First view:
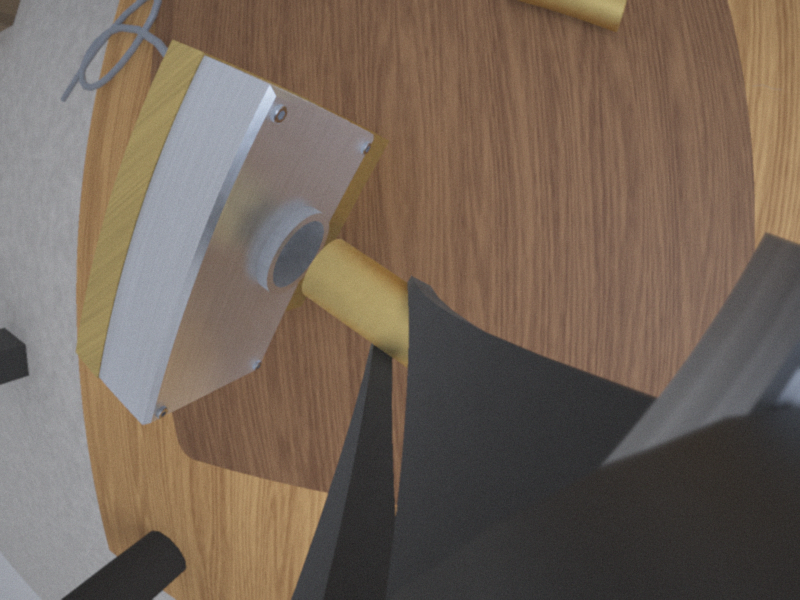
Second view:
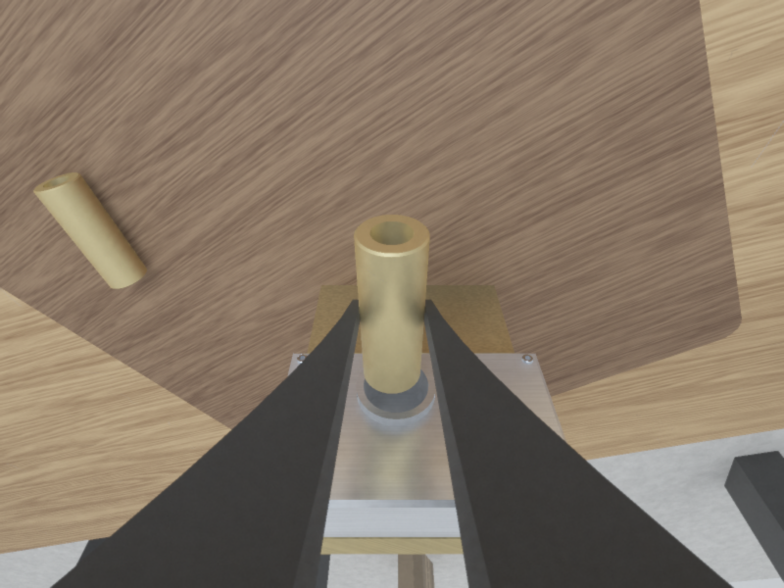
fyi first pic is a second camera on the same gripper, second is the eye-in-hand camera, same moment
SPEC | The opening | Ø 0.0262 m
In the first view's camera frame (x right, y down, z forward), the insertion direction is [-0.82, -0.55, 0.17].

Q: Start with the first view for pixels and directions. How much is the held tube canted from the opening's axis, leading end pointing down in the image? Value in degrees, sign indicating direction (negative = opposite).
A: 0
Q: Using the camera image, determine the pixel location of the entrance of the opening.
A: [299, 254]
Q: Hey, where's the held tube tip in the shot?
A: [323, 267]
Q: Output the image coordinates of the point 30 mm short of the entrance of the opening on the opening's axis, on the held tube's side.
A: [370, 303]
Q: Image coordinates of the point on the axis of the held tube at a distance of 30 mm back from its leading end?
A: [399, 319]
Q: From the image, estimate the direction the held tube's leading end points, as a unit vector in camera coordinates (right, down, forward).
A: [-0.82, -0.55, 0.18]
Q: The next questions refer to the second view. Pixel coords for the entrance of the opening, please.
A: [396, 384]
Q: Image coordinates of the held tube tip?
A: [392, 369]
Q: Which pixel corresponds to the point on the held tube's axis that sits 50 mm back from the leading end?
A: [391, 265]
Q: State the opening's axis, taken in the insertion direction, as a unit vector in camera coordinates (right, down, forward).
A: [0.00, 0.76, 0.65]
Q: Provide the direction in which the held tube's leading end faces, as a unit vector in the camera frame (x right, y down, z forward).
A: [0.00, 0.76, 0.65]
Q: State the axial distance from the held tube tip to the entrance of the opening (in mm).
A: 10.7 mm
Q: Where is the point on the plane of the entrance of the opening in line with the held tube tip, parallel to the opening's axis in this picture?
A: [392, 386]
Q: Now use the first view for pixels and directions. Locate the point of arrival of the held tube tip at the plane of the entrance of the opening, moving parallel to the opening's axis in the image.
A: [299, 250]
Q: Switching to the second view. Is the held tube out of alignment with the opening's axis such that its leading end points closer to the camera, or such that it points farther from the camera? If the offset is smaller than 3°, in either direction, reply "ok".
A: ok
